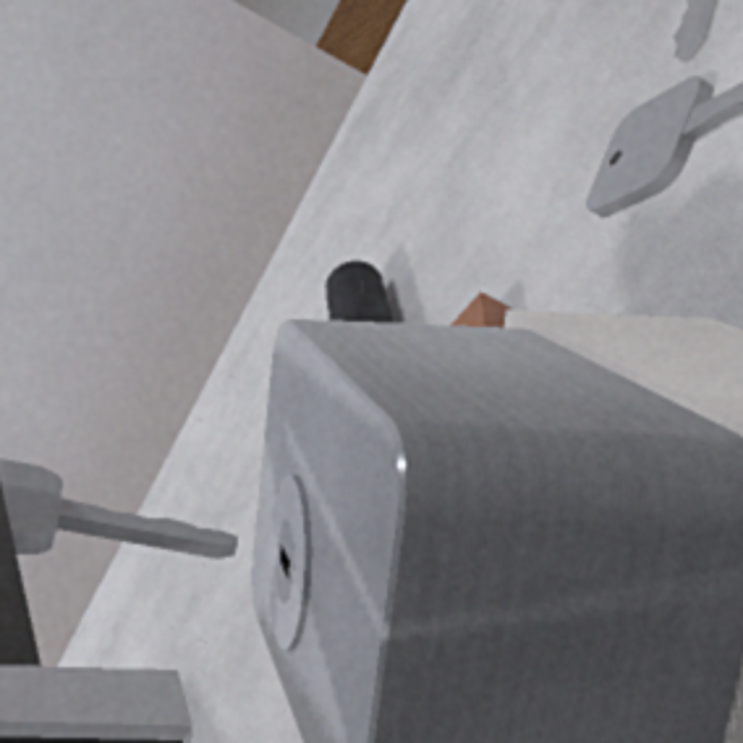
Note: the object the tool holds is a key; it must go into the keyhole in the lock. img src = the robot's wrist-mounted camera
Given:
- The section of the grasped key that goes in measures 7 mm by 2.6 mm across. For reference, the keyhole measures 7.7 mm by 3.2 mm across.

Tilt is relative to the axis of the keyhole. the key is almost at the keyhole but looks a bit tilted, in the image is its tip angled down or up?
its tip is angled down.
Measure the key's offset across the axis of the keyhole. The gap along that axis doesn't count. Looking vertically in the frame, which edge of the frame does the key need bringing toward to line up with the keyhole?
The bottom edge
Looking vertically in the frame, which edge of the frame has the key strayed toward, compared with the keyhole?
The top edge
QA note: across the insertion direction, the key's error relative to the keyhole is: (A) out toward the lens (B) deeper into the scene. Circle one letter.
B
